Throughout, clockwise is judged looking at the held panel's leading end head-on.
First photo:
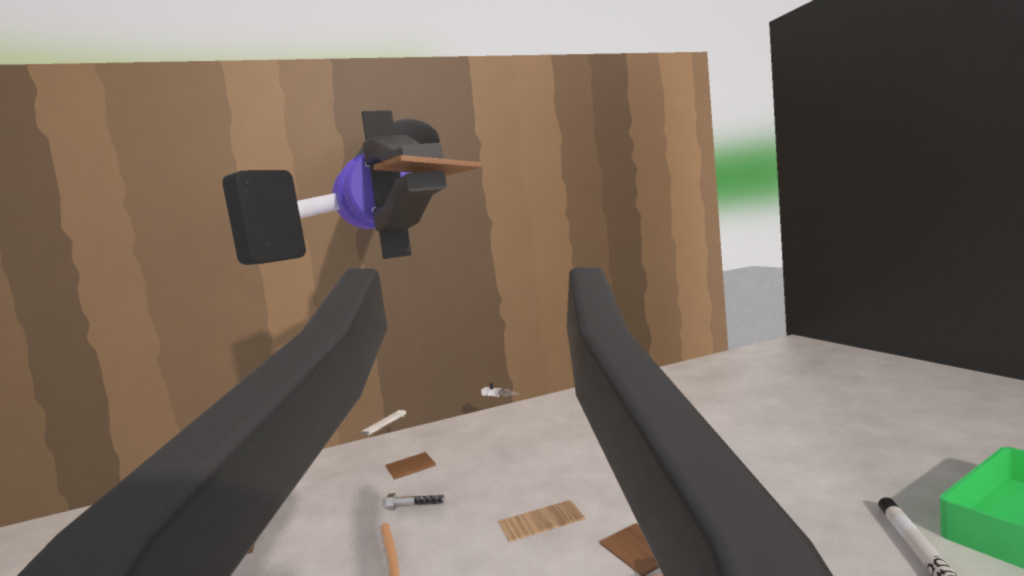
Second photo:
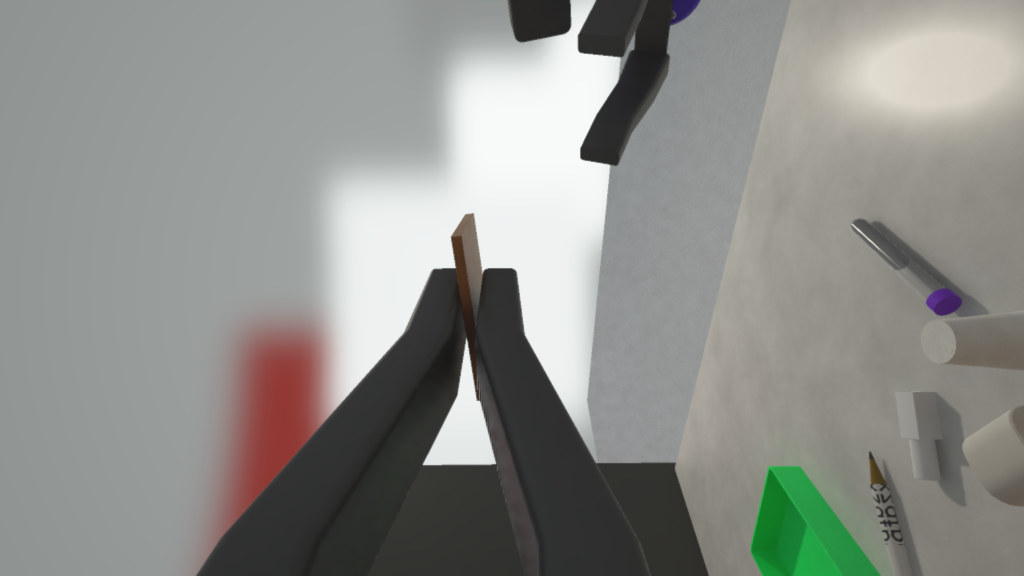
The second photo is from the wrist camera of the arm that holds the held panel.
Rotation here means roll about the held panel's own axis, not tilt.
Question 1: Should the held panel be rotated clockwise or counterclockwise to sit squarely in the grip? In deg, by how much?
counterclockwise, 6.5°
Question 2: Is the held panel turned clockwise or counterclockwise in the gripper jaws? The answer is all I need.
clockwise
